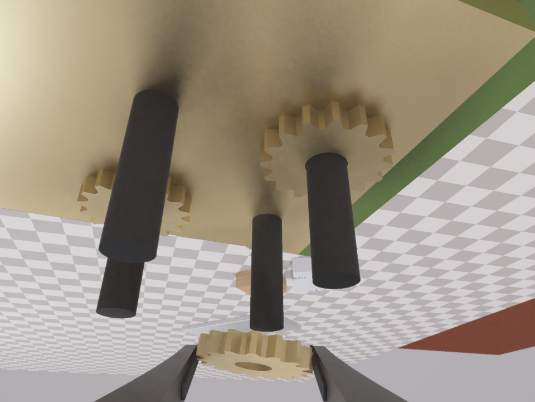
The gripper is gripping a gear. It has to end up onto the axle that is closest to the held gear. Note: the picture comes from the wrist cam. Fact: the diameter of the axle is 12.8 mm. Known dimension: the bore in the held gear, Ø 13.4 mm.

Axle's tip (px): (266, 327)
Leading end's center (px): (255, 346)
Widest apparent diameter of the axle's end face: 34 px
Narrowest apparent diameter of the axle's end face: 8 px
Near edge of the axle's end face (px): (266, 323)
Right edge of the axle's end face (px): (283, 327)
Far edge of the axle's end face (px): (266, 331)
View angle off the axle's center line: 76 degrees
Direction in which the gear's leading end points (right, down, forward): [0.12, -0.84, 0.53]
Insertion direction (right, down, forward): [0.00, -0.86, 0.51]
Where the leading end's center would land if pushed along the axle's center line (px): (256, 326)
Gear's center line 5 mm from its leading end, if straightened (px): (255, 360)
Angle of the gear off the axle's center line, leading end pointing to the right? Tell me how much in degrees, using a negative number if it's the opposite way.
+7
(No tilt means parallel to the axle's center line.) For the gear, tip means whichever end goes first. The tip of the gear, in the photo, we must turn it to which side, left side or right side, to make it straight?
left
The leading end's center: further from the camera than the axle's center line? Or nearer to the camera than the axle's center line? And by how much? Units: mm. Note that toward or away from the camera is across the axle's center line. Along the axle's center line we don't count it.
1 mm nearer
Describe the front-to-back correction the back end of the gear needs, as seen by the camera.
Leaning away from the camera
